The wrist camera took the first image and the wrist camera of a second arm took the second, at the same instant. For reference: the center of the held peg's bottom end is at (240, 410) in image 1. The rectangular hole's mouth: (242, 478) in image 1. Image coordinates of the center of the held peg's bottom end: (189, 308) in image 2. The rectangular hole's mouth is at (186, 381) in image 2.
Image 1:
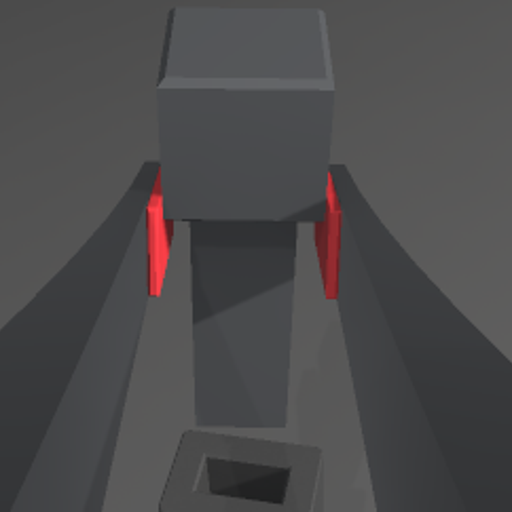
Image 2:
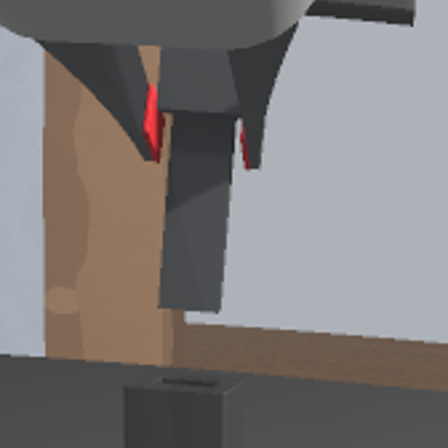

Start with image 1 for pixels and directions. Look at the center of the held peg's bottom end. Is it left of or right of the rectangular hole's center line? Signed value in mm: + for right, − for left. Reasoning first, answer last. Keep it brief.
Lower end at (240, 410), rectangular hole at (242, 478)
Gap along the axis ≈ 19.5 mm
Pushed straight in, it lands at (246, 481)
Its miss has a component of 4.0 px right
Scale that way ≈ 5.3 px/mm
Offset = 4.0 / 5.3 = 0.8 mm
So: 0.8

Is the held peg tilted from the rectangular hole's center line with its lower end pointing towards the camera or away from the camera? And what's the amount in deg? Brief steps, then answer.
If it were straight, the held peg would be seen about 42° from end-on
It's seen about 41° from end-on
Its back end leans 42 - 41 = 1° towards the camera, so its lower end points away from the camera
So: 1° away

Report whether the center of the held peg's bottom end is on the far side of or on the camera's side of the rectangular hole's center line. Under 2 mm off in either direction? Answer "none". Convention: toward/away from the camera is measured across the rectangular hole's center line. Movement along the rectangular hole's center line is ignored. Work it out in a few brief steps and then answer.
Image 1: lower end at (240, 410), rectangular hole at (242, 478)
Image 2: lower end at (189, 308), rectangular hole at (186, 381)
Let g be the gap along the axis, d the offset away from image 1's camera, and s the offset to the right in image 1
s ≈ 0.8 mm
In image 1 it looks 11.5 mm out along the axis: 0.62 g + 0.78 d = 11.5
In image 2 it looks 19.0 mm out along the axis: 0.98 g + 0.2 d - 0.01 s = 19.0
Solving: g = 19.6 mm, d = -0.8 mm
So: none

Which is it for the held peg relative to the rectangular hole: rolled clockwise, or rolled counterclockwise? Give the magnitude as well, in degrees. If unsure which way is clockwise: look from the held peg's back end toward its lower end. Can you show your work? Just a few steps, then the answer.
Across its lower end, its midline runs from (196, 409) to (285, 411)
Matched to the rectangular hole, that would run from (197, 402) to (284, 418)
So it's rolled about 11° counterclockwise
So: 11° counterclockwise

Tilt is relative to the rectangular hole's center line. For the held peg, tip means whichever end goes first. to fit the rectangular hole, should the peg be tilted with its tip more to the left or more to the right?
right

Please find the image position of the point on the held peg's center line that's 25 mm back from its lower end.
(242, 306)

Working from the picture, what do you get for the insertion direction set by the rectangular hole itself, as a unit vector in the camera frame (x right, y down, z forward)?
[0.07, 0.80, 0.59]

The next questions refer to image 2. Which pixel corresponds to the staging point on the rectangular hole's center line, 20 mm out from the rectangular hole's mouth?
(187, 306)

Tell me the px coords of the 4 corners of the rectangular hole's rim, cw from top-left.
(152, 382), (162, 376), (220, 380), (210, 386)

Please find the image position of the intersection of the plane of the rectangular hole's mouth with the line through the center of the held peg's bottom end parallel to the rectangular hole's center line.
(189, 382)

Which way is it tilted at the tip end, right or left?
left
